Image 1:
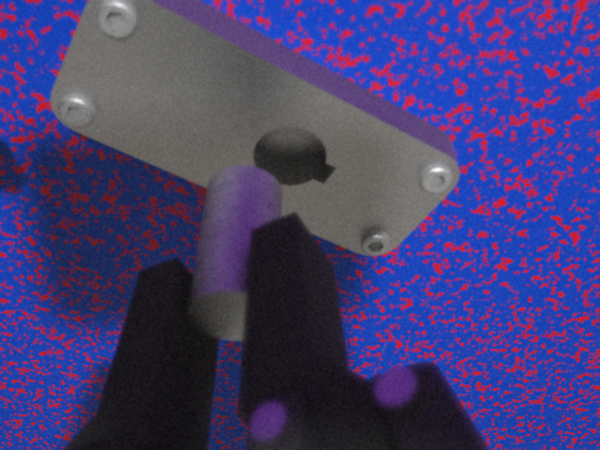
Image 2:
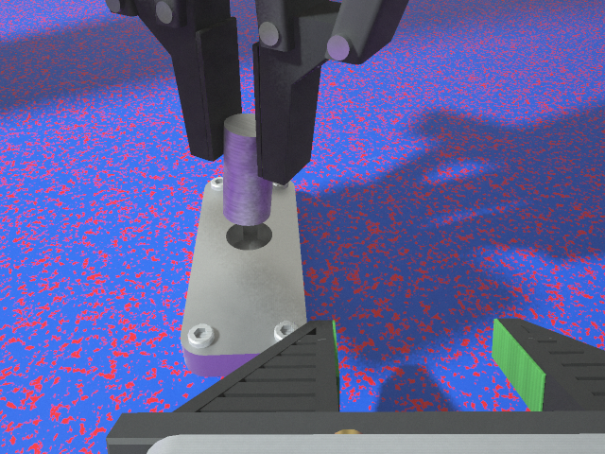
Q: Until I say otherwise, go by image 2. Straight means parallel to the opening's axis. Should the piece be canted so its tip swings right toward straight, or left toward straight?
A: Right
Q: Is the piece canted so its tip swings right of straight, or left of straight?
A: Left
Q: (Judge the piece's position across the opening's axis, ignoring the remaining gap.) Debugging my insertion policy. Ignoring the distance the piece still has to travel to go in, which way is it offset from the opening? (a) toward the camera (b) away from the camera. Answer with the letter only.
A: a
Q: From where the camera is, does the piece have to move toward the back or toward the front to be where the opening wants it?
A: back
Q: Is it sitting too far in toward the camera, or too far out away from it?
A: Too far in toward the camera
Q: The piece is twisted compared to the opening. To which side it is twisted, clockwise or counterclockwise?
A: Clockwise
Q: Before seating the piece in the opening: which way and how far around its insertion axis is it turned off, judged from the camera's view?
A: clockwise 32°
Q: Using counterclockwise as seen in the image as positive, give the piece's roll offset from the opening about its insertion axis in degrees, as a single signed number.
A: -32
